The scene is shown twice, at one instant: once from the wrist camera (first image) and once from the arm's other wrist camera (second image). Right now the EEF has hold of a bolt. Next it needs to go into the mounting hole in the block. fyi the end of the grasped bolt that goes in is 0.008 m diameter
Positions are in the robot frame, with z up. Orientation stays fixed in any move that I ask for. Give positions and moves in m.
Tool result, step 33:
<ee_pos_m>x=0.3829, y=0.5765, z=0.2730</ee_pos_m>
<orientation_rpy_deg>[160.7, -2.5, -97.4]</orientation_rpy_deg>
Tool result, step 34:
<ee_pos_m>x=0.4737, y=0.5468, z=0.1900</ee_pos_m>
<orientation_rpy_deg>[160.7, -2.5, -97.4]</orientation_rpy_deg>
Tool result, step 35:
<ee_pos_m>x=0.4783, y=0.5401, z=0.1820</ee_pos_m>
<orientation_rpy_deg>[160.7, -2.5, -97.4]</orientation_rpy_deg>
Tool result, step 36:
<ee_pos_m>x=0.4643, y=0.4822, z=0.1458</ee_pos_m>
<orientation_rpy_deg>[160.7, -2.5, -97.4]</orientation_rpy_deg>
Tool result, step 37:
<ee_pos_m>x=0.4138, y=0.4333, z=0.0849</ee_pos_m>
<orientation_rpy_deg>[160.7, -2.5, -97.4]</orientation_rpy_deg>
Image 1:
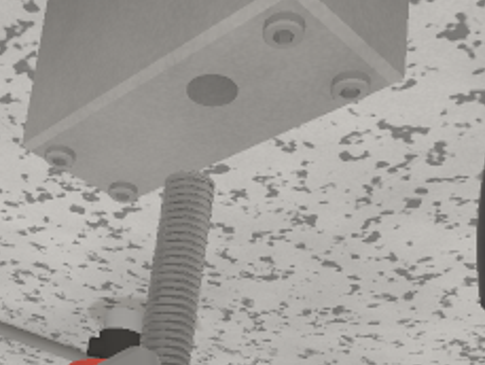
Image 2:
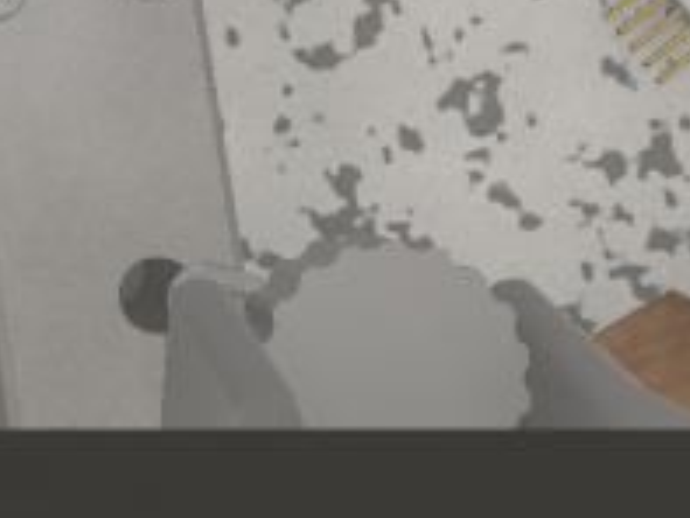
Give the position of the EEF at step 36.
x=0.4643, y=0.4822, z=0.1458
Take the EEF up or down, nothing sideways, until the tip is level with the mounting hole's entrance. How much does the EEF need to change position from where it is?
x=0.0000, y=0.0000, z=-0.0166
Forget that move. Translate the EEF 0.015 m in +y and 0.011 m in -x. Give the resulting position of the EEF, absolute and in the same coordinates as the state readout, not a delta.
x=0.4028, y=0.4483, z=0.0849
